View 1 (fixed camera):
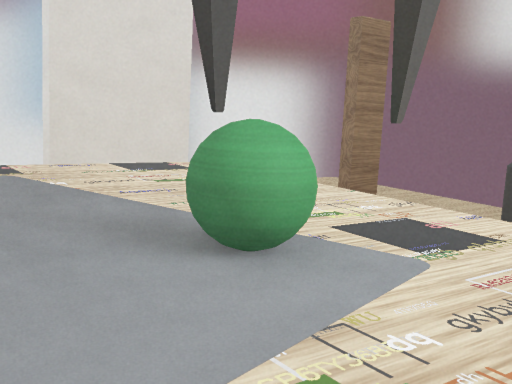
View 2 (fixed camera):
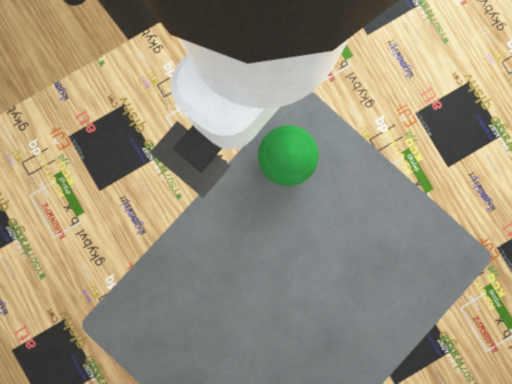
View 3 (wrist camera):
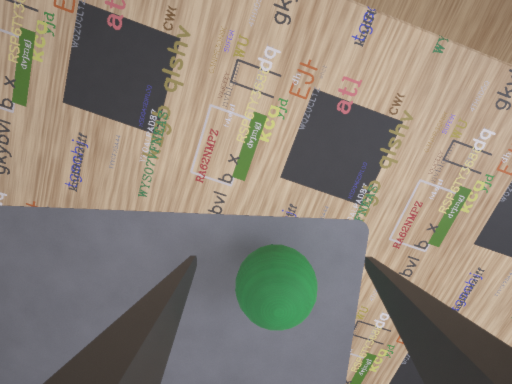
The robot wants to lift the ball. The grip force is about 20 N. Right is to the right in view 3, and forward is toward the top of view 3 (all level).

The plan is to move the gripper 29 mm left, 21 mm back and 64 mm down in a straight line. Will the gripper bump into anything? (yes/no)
yes
